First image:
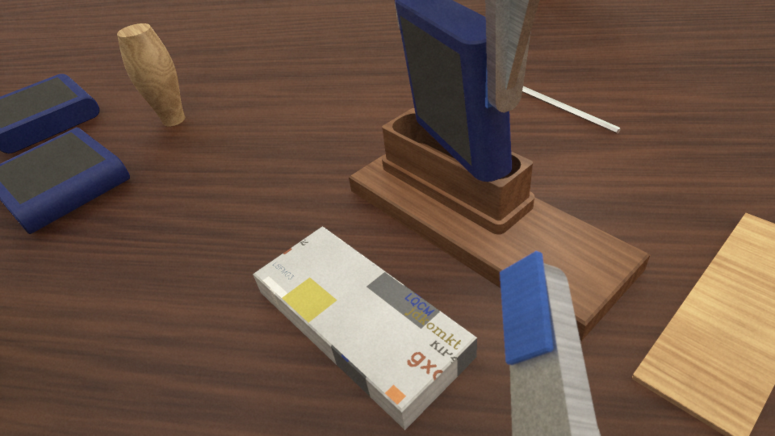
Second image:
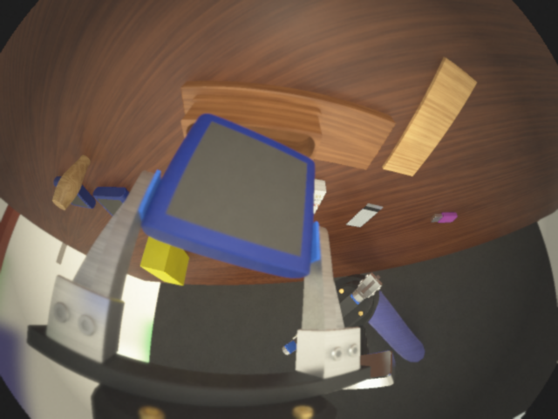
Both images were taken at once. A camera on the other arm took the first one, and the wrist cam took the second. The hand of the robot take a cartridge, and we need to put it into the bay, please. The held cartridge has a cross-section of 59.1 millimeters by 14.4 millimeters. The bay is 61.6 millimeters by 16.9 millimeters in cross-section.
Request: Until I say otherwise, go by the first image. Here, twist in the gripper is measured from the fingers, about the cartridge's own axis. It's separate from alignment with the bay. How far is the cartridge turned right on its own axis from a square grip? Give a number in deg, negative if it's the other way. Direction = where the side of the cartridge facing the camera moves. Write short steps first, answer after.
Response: Across its leading end, its midline runs from [445, 148] to [474, 136]
Square in the fingers, that would run from [445, 148] to [474, 136]
So it's rolled about 0°
Final answer: 0
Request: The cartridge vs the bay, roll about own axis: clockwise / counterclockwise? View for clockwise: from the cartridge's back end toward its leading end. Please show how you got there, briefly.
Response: Across its leading end, its midline runs from [445, 148] to [474, 136]
Matched to the bay, that would run from [449, 150] to [470, 134]
So it's rolled about 19° clockwise
Final answer: Clockwise
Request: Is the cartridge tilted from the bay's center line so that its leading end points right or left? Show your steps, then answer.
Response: Leading end at [460, 142]
50 mm back along its center line: [444, 18]
If it were straight, that would be at [458, 16]
The difference has a component of 13.7 px left
At about 3.04 px/mm, that's 13.7 / 3.04 = 4.5 mm
Its back end leans asin(4.5 / 50) = 5° that way, so its leading end points right
Final answer: Right
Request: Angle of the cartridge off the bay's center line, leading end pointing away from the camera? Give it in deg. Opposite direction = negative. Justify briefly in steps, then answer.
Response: Leading end at [460, 142]
50 mm back along its center line: [444, 18]
If it were straight, that would be at [458, 16]
The difference has a component of 0.4 px away from the camera
At about 1.2 px/mm, that's 0.4 / 1.2 = 0.3 mm
Its back end leans asin(0.3 / 50) = 0° that way
Final answer: 0
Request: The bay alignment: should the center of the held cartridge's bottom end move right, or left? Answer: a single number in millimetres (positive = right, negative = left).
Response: -3.1
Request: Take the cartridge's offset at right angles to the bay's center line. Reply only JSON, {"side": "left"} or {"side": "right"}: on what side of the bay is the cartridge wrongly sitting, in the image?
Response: {"side": "right"}
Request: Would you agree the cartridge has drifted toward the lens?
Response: Yes
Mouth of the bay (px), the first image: [452, 143]
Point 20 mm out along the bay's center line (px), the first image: [451, 99]
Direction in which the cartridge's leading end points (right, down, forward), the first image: [0.19, 0.73, 0.65]
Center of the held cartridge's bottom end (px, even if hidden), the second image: [257, 145]
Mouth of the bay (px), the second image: [248, 140]
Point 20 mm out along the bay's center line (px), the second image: [241, 171]
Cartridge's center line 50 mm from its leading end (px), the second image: [229, 251]
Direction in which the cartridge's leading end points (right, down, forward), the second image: [0.13, -0.87, 0.48]
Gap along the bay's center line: 2.3 mm
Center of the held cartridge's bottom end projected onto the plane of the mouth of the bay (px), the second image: [257, 142]
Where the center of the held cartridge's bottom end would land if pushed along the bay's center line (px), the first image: [460, 147]
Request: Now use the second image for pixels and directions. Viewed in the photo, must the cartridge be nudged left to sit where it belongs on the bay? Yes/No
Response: Yes
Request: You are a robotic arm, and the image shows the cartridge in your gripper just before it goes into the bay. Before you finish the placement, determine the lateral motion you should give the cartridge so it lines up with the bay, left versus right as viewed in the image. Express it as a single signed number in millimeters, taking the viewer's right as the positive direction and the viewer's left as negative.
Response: -4.3 mm
